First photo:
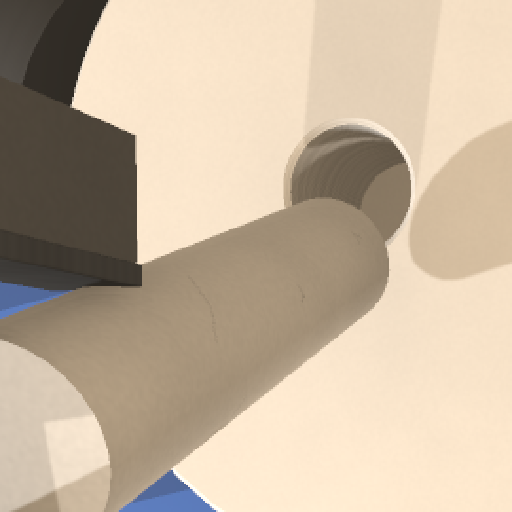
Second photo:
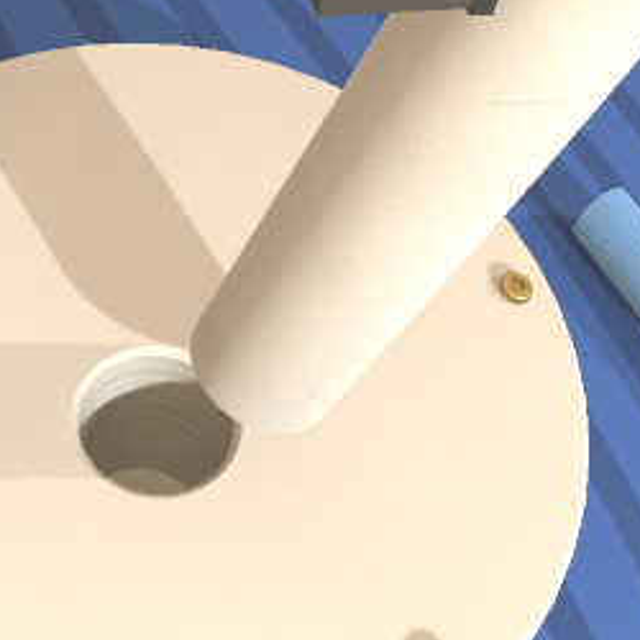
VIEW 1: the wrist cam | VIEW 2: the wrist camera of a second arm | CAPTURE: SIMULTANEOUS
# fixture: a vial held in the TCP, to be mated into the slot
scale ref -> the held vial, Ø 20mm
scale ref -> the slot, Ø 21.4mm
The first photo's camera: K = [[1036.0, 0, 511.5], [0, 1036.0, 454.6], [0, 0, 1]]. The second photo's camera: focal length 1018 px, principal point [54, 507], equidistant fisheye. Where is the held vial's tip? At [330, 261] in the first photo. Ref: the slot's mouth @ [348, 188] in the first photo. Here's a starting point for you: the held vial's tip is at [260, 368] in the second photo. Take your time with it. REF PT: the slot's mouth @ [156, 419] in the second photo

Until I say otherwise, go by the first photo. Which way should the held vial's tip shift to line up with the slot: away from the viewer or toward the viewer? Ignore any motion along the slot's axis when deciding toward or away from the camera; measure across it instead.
away
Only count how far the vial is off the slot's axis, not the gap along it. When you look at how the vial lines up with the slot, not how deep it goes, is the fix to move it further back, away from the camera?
Yes
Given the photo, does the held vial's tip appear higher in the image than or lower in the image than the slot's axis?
lower
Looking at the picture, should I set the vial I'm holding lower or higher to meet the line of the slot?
higher
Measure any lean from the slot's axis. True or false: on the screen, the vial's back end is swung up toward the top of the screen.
False
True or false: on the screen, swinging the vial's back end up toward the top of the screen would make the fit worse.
False
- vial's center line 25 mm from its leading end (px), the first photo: [270, 295]
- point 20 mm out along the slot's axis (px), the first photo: [304, 168]
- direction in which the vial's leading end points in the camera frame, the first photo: [0.17, -0.36, 0.92]
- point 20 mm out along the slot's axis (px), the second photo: [168, 338]
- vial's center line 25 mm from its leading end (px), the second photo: [350, 249]
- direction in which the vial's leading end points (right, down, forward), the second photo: [-0.24, 0.41, 0.88]
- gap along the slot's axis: 10.2 mm
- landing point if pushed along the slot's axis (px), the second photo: [248, 407]
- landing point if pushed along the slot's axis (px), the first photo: [351, 265]
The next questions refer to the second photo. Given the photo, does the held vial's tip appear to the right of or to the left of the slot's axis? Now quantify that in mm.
11.7 mm right
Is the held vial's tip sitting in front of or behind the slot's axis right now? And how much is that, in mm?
5.0 mm behind
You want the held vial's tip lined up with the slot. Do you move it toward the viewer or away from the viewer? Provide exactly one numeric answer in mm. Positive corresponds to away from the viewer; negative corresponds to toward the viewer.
-5.0
